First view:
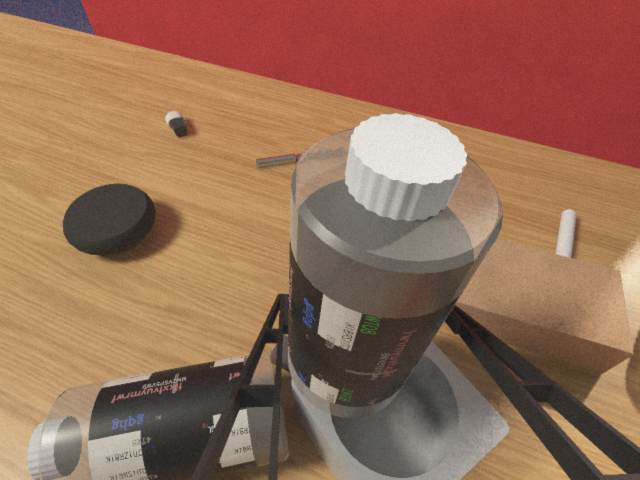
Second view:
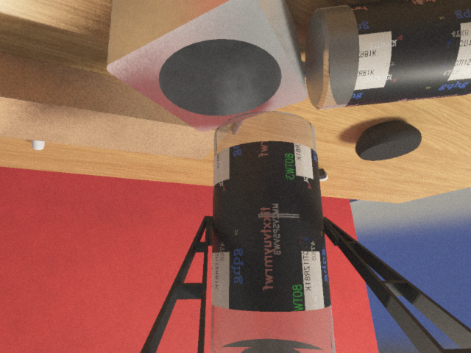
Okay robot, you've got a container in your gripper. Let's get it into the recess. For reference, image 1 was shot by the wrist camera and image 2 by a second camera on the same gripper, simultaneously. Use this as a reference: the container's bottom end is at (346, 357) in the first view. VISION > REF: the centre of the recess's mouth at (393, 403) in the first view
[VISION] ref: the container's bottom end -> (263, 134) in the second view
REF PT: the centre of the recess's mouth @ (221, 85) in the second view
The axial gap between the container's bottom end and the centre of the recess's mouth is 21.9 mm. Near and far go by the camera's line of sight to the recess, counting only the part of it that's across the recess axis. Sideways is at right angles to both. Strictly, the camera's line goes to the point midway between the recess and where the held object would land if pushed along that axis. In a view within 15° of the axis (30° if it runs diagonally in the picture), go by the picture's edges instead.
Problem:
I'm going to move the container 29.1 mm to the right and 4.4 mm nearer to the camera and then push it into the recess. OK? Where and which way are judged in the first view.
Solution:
Not yet. Tilt the container's rear end 2 degrees to the left and 3 degrees nearer to the camera, pivoting on its leading end. Then make that move, and slide it straight in.
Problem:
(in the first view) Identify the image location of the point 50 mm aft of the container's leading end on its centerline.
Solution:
(362, 304)
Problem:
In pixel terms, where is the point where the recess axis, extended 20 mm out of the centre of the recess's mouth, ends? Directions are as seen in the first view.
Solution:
(400, 390)
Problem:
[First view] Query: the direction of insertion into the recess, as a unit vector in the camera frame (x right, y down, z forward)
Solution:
[-0.02, 0.63, 0.78]
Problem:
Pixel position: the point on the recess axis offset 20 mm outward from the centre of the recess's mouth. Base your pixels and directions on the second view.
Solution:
(222, 117)
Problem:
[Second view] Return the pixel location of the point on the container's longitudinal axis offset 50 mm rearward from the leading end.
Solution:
(266, 219)
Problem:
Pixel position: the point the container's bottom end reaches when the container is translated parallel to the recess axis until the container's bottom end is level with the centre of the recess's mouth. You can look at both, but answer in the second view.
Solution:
(260, 101)
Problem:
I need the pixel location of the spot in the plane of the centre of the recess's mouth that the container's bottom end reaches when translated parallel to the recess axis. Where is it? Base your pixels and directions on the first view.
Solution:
(343, 373)
